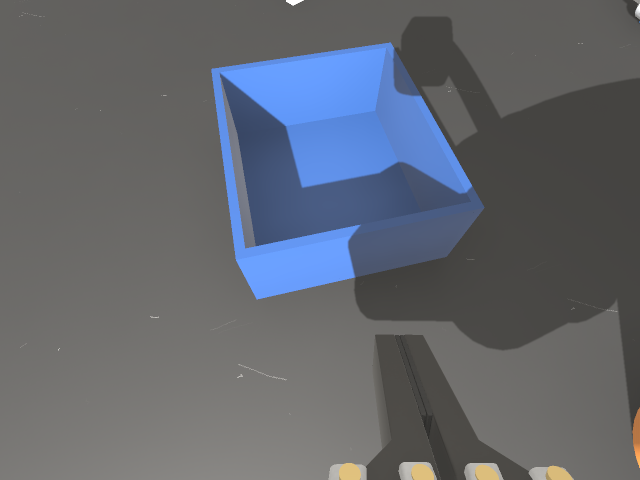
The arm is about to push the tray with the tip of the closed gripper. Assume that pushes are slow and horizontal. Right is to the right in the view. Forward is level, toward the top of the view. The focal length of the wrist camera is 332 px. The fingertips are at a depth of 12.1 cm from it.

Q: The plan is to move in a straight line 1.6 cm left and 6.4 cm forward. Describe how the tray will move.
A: It slides along with almost no turn.

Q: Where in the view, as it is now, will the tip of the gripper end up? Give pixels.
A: (347, 207)

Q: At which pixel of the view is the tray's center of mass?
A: (328, 169)

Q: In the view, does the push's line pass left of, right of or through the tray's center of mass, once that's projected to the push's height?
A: Through it

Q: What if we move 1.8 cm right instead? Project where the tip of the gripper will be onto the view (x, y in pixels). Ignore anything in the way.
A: (446, 353)

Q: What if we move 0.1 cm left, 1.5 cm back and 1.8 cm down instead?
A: (389, 402)

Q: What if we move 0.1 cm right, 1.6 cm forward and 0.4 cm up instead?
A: (398, 307)
